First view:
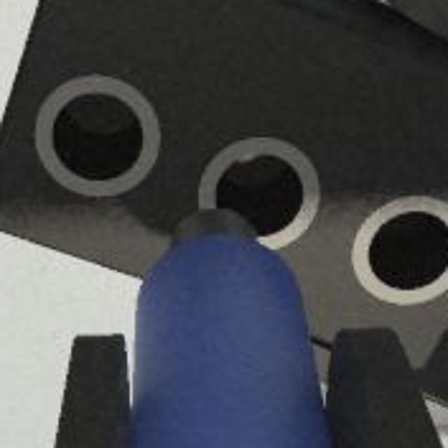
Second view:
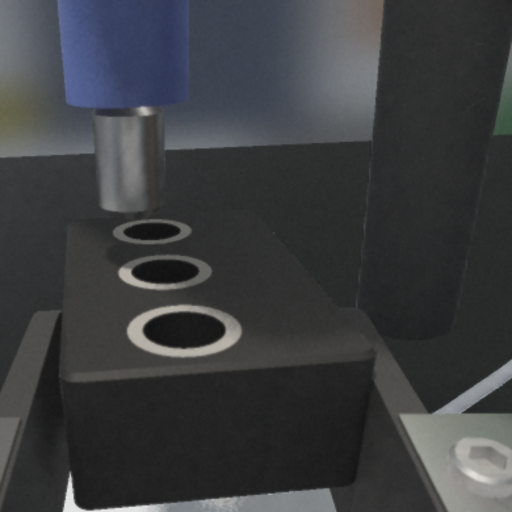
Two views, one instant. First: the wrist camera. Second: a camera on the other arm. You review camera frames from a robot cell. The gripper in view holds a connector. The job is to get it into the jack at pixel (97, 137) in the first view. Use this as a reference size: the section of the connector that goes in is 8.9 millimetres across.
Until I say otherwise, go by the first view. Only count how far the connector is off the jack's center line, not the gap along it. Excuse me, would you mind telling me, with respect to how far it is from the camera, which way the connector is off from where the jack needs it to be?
Too far from the camera
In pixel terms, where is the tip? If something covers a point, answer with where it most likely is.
(213, 245)
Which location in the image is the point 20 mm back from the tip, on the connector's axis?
(221, 344)
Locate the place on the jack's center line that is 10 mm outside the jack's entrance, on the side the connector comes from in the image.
(93, 175)
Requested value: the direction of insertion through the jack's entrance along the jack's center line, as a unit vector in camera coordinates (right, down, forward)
[-0.01, -0.55, 0.84]
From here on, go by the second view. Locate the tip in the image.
(132, 212)
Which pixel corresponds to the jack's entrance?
(152, 231)
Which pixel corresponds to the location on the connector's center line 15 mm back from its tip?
(127, 91)
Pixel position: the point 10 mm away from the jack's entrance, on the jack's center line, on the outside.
(150, 167)
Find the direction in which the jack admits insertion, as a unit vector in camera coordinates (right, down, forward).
[0.02, 0.87, 0.48]
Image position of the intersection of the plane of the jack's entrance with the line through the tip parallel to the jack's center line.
(134, 263)
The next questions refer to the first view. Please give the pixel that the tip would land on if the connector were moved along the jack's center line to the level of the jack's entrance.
(211, 216)
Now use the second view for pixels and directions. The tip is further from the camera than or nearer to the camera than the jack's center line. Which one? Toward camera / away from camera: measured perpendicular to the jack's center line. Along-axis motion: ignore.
Nearer
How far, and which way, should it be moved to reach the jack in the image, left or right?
2.7 mm right
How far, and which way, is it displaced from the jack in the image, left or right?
2.7 mm left
